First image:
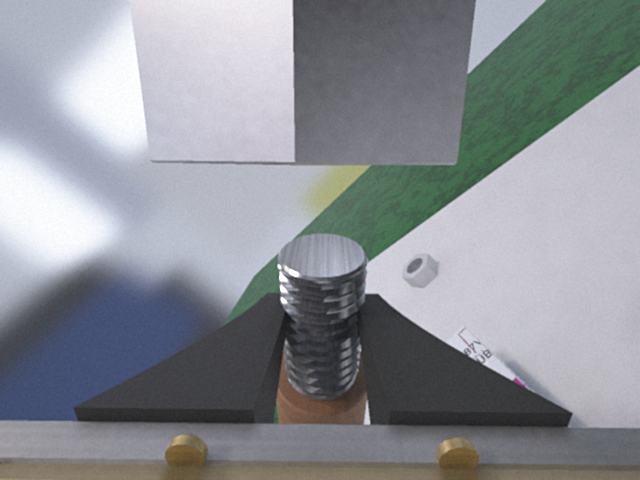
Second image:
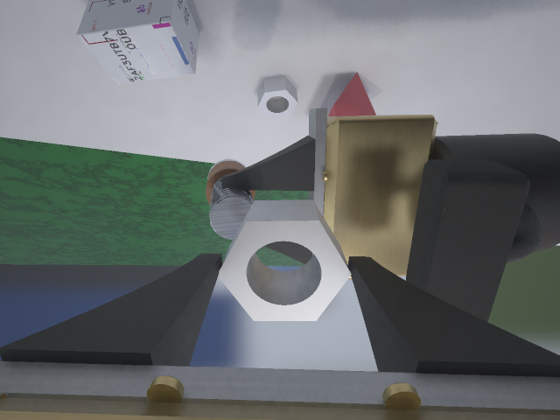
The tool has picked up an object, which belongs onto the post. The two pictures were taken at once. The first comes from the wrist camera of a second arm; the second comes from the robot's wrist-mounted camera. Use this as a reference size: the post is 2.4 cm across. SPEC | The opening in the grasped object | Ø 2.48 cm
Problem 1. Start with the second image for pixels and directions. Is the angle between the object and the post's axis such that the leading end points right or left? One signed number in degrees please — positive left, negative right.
-13
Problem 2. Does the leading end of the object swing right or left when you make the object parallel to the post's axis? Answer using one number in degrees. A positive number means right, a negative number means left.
-13
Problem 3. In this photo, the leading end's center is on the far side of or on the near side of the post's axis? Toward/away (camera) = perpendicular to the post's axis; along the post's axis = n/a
far side
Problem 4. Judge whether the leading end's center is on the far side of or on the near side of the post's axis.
far side
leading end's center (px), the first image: (307, 163)
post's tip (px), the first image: (322, 252)
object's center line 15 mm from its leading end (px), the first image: (307, 59)
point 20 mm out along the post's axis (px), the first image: (323, 177)
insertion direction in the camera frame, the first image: [0.00, 0.88, 0.47]
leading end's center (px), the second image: (284, 245)
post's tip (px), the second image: (234, 218)
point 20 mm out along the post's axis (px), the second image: (236, 236)
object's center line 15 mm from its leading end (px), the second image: (284, 265)
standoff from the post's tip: 27.9 mm
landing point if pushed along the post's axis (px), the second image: (272, 219)
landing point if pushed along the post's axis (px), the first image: (310, 299)
